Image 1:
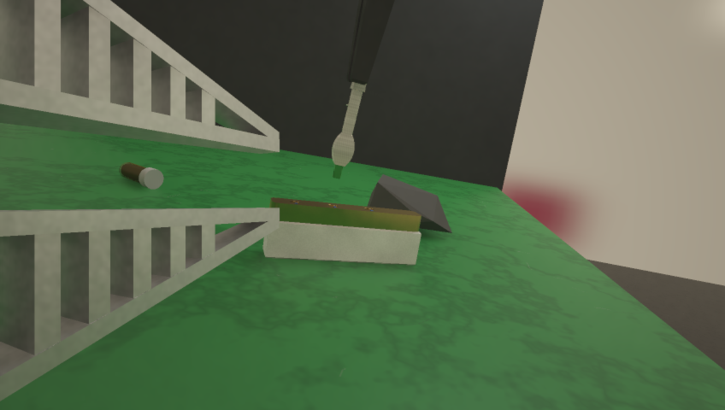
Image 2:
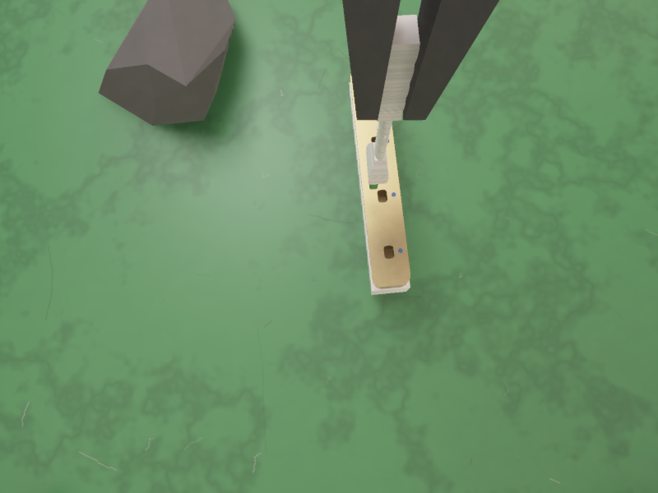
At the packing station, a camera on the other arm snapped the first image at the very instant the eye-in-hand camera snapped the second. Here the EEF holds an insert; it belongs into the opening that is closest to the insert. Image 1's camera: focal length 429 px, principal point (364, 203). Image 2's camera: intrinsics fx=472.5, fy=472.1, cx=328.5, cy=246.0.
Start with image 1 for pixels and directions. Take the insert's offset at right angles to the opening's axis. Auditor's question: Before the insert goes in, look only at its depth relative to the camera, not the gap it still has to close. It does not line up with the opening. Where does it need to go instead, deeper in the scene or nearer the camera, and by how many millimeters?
Nearer the camera, 4.2 mm

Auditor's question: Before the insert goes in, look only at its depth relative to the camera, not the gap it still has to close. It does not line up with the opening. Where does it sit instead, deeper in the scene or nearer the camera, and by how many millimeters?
Deeper in the scene, 4.2 mm

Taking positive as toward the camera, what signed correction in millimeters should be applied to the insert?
+4.2 mm

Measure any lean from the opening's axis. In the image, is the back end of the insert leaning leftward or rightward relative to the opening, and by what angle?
Rightward, 5°

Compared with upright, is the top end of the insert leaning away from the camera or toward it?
toward

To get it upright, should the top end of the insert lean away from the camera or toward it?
away

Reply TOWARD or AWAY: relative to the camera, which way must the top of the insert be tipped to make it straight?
AWAY

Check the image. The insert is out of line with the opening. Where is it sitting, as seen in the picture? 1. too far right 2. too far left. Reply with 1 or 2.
2
